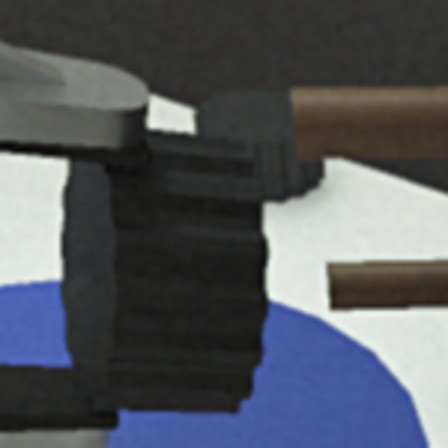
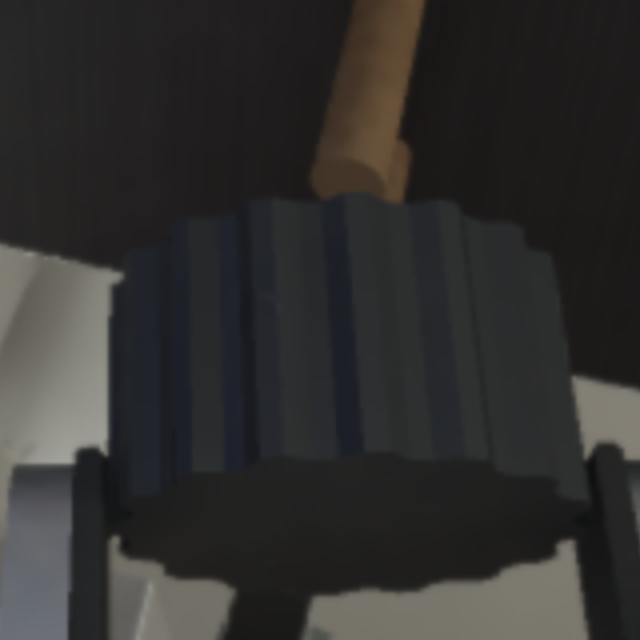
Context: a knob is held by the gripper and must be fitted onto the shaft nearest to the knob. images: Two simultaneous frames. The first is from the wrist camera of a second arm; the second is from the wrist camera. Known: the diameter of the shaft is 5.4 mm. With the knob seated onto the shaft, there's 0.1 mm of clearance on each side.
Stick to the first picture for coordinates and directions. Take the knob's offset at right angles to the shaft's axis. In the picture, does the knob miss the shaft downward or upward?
It misses upward in the picture.
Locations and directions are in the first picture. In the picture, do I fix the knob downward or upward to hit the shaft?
Fix it downward in the picture.
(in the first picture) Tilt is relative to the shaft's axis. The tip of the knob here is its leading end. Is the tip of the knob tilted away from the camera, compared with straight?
Yes
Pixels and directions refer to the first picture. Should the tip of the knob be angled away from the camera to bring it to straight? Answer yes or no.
no
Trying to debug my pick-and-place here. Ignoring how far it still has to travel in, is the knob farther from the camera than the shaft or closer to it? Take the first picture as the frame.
Farther
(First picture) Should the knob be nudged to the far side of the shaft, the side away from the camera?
No
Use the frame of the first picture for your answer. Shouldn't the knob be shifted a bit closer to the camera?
Yes
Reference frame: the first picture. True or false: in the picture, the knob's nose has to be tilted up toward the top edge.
True
